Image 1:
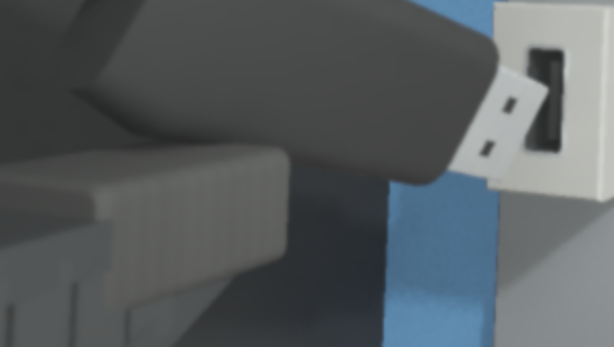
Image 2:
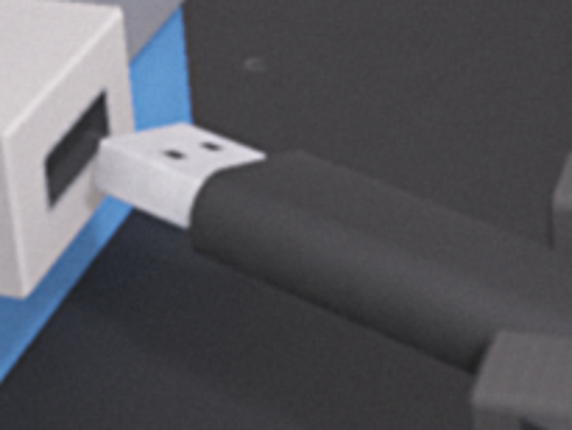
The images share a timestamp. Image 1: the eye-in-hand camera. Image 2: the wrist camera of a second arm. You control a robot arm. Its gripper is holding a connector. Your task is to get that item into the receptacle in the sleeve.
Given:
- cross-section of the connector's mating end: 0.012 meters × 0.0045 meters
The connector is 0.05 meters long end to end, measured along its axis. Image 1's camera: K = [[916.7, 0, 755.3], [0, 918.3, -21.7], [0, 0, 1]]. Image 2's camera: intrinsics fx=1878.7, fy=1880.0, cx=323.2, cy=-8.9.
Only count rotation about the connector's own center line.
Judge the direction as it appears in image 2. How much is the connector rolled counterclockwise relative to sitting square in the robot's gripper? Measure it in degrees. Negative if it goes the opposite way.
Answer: -19
